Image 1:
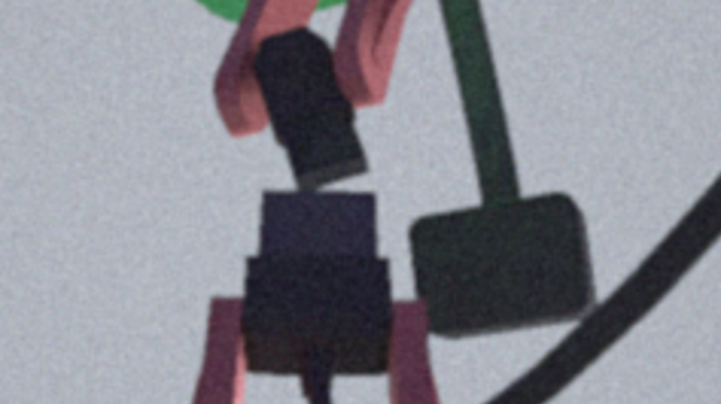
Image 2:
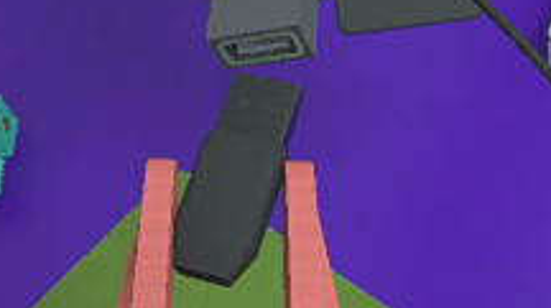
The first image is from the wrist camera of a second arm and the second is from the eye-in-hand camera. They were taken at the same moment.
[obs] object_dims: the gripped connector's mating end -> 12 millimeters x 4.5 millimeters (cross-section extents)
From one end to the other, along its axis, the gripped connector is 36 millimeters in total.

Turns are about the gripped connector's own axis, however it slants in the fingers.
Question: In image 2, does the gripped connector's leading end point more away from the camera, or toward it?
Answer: Away
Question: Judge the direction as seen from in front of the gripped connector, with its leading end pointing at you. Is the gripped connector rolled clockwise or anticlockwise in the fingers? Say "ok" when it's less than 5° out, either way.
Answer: Clockwise
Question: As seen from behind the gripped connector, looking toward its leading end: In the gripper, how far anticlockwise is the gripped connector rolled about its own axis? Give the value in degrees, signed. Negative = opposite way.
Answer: +12
